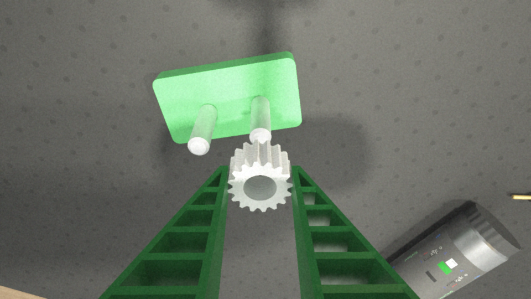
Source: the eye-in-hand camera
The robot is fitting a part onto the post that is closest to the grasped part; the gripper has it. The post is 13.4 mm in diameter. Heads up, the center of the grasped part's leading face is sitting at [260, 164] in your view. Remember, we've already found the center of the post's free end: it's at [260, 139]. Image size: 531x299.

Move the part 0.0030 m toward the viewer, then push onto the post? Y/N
Yes. It's already straight, so go ahead.
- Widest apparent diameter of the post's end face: 16 px
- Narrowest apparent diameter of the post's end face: 13 px
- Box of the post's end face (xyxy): [252, 132, 268, 145]
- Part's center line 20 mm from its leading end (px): [260, 187]
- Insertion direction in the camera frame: [-0.02, -0.55, 0.83]
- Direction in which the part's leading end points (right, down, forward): [-0.02, -0.55, 0.83]
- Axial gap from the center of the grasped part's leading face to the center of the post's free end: 0.0220 m
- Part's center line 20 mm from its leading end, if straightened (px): [260, 187]
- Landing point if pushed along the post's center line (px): [260, 143]
